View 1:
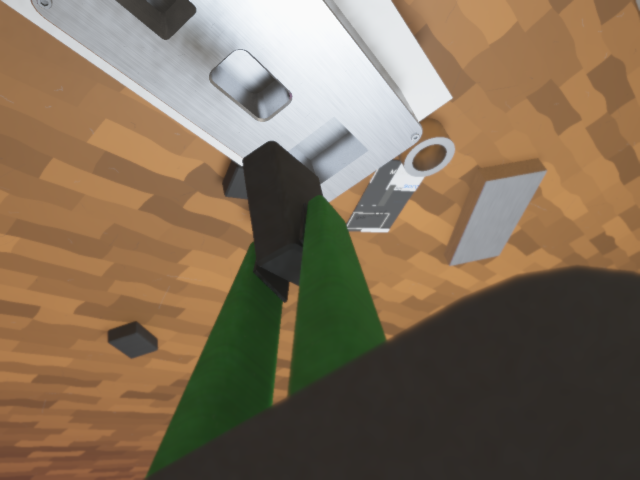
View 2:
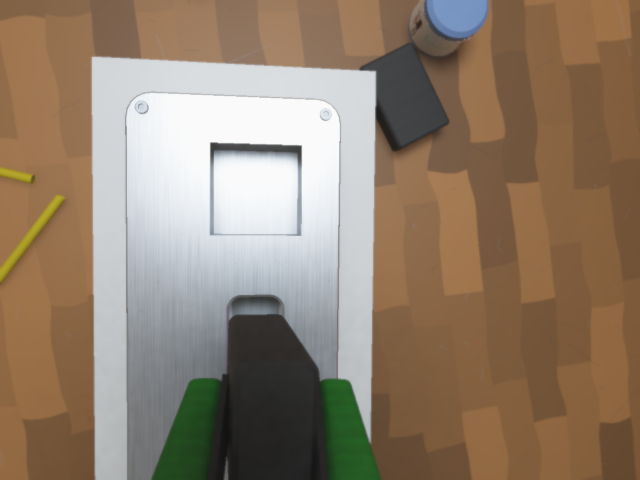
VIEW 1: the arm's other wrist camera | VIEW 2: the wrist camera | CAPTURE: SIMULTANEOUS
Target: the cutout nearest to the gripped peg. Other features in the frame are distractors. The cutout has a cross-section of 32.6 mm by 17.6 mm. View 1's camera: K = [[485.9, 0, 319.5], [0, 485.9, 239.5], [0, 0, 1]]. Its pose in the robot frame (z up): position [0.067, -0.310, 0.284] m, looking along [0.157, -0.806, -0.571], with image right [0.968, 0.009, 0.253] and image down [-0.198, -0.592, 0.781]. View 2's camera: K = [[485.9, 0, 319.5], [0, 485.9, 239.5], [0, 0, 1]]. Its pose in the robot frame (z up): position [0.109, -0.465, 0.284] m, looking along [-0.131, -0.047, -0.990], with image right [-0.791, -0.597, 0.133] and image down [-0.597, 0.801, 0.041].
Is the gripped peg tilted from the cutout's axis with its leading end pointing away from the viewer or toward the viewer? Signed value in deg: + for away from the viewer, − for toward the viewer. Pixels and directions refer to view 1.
-2
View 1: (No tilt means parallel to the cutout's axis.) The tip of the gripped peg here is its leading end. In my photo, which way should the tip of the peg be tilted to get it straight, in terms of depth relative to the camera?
Away from the camera
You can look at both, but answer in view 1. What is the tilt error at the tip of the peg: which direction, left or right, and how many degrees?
Right, 4°
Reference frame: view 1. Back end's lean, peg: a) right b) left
b
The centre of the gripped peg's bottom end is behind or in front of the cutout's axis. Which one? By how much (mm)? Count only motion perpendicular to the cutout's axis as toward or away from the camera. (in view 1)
4 mm behind
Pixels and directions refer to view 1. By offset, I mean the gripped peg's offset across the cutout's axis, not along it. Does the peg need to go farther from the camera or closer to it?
Closer to the camera, by 4 mm.
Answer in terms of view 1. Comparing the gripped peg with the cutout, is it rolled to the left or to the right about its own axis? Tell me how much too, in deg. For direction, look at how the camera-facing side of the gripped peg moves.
1° right
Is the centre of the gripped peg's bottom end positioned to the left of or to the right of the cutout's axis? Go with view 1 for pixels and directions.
right
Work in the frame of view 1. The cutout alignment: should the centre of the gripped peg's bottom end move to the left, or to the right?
left
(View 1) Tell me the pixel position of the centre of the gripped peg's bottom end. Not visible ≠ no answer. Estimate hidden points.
[281, 168]
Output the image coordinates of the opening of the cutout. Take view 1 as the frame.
[252, 88]
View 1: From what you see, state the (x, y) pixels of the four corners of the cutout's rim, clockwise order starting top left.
[207, 77], [240, 47], [294, 98], [262, 123]
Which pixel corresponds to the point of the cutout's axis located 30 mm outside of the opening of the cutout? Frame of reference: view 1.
[266, 137]
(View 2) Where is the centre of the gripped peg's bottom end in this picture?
[255, 370]
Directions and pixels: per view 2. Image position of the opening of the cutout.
[255, 345]
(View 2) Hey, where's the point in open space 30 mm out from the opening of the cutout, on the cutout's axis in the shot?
[255, 372]
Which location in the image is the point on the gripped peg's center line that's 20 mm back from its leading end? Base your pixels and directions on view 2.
[263, 399]
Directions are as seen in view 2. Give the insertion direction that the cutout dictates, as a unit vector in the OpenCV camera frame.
[-0.13, -0.04, 0.99]
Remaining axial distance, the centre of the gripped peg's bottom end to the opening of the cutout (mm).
43 mm
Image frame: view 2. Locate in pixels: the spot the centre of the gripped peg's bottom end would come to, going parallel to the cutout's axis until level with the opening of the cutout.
[255, 332]
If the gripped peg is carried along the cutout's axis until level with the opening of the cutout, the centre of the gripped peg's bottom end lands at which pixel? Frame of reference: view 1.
[259, 94]
